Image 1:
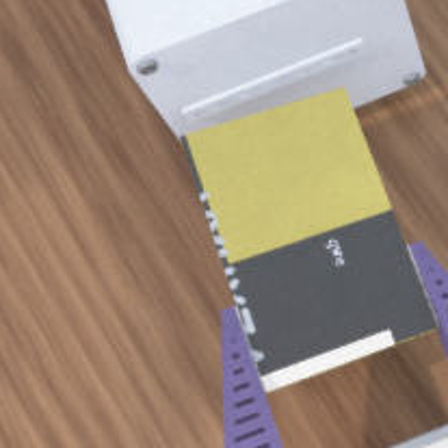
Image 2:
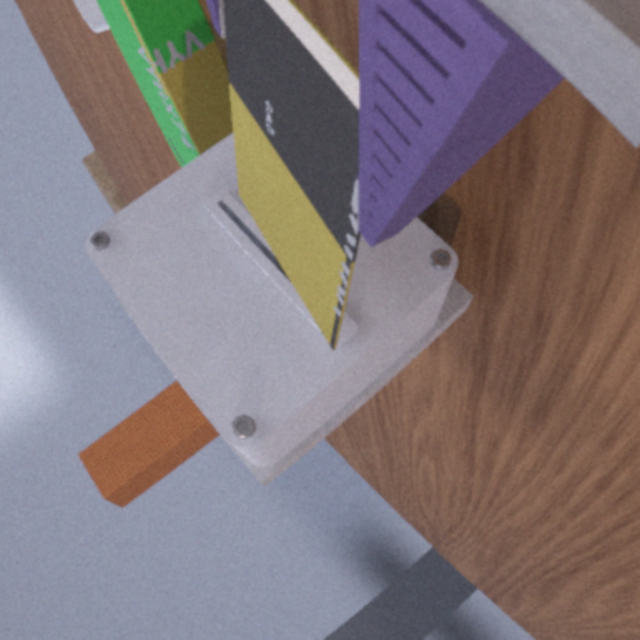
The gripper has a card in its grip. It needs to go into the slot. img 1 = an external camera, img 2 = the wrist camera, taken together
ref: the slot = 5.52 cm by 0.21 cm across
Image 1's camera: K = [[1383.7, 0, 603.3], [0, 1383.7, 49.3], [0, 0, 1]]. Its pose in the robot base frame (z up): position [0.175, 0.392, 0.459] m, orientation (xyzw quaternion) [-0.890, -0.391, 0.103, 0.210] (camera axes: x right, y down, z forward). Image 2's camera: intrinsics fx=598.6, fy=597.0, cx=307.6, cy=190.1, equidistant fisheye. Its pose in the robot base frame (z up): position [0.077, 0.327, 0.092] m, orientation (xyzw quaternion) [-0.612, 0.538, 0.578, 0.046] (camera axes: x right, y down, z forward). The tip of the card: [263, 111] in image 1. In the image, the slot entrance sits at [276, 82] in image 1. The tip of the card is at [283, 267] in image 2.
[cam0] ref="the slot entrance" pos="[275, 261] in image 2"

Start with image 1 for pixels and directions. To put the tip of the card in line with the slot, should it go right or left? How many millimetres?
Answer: Right, 7.0 mm
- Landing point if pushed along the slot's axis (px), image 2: [286, 281]
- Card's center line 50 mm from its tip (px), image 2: [284, 145]
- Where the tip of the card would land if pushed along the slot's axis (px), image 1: [255, 88]
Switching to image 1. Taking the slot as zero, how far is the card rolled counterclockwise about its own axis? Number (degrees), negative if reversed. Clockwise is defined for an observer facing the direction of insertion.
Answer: -12
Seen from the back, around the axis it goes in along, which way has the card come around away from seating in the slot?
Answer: Clockwise
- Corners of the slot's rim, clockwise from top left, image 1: [195, 113], [355, 49], [356, 52], [197, 116]
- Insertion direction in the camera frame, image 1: [-0.41, -0.81, 0.42]
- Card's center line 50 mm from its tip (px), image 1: [314, 251]
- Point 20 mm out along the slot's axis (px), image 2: [267, 226]
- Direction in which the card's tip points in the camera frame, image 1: [-0.40, -0.86, 0.33]
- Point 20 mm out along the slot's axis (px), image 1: [296, 133]
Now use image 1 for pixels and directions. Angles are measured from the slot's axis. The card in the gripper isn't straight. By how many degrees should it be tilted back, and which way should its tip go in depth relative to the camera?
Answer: 6°, tip away from the camera
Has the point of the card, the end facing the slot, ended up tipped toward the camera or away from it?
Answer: Toward the camera
